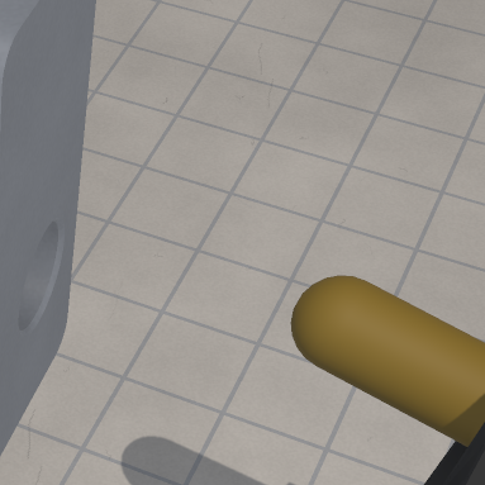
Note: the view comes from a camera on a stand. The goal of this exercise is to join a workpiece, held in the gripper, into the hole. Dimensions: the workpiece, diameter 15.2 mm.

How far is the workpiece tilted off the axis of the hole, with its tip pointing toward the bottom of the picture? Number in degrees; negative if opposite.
-12

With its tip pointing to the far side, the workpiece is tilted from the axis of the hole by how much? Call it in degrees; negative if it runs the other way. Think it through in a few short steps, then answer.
If it were straight, the workpiece would be seen about 86° from end-on
It's seen about 92° from end-on
Its tail end leans 92 - 86 = 6° to the far side, so its tip points to the near side
So: -6

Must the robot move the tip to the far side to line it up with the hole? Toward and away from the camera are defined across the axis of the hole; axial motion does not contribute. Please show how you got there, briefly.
Tip at (298, 301), hole at (42, 277)
Gap along the axis ≈ 38.9 mm
Pushed straight in, it lands at (65, 234)
Its miss has a component of 10.1 px to the far side
Scale that way ≈ 1.42 px/mm
Offset = 10.1 / 1.42 = 7.1 mm
So: no

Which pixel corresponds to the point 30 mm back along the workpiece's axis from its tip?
(473, 393)

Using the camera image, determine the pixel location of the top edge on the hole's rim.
(58, 222)

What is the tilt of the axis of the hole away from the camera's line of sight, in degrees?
76 degrees

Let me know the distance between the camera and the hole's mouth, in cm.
24.4 cm
